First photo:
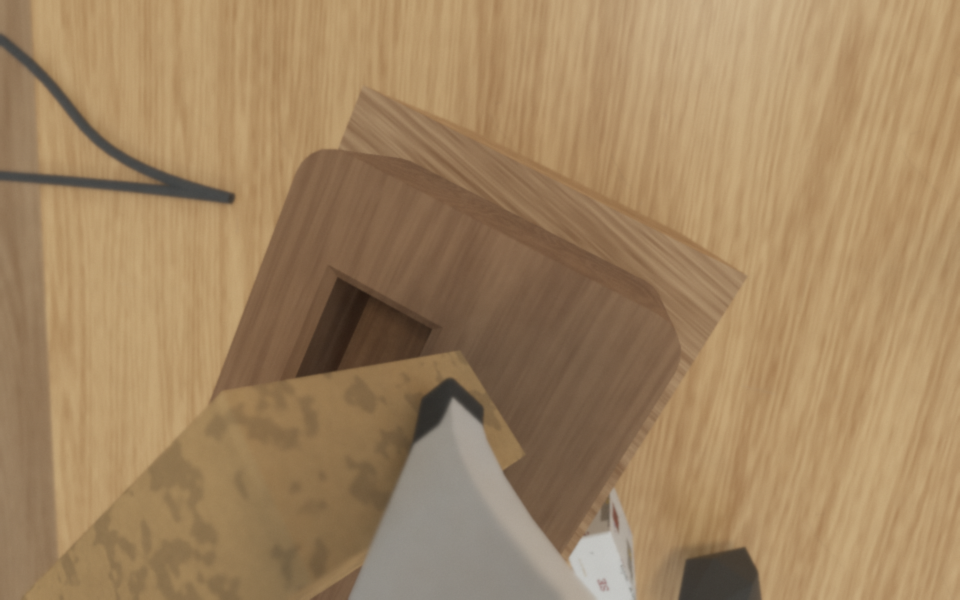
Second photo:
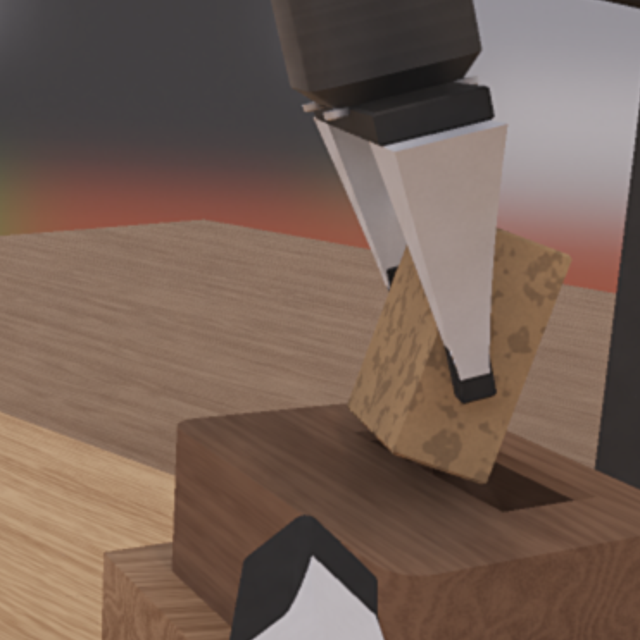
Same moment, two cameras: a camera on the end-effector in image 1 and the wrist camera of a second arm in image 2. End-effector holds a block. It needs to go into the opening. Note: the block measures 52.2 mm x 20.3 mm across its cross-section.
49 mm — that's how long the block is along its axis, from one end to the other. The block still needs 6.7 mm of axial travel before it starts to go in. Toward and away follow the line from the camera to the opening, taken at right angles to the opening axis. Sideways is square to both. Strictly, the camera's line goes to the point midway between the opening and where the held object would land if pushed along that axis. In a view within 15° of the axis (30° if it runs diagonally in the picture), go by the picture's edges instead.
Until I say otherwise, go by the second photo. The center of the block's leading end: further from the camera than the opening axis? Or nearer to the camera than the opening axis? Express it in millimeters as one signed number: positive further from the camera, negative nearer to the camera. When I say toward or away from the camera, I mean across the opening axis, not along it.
-11.4
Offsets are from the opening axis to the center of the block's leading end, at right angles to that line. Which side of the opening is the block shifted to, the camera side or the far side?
The camera side, 11.4 mm.
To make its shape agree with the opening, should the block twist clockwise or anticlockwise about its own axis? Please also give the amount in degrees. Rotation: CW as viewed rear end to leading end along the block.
anticlockwise, 22.9°
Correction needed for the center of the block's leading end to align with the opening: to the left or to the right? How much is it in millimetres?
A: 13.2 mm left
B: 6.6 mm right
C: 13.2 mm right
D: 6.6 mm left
C
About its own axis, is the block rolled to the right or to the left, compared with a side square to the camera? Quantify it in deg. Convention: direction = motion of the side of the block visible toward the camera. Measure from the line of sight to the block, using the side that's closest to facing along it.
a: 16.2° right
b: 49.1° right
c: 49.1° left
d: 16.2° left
a
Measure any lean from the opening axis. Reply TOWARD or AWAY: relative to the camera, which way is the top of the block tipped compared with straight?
AWAY
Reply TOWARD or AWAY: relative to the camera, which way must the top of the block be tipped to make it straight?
TOWARD
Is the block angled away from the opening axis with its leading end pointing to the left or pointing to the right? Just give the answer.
left
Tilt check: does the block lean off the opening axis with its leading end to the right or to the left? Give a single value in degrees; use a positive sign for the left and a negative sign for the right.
+15.3
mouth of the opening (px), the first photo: [329, 419]
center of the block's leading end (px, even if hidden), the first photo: [393, 475]
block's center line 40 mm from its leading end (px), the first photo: [200, 562]
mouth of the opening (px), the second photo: [467, 462]
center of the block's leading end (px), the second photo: [409, 443]
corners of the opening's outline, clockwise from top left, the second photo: [365, 433], [437, 425], [583, 495], [504, 507]
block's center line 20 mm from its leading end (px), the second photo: [441, 358]
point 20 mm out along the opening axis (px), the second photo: [475, 377]
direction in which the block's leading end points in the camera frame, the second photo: [-0.34, 0.94, 0.08]
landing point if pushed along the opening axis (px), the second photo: [406, 472]
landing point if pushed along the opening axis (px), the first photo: [405, 459]
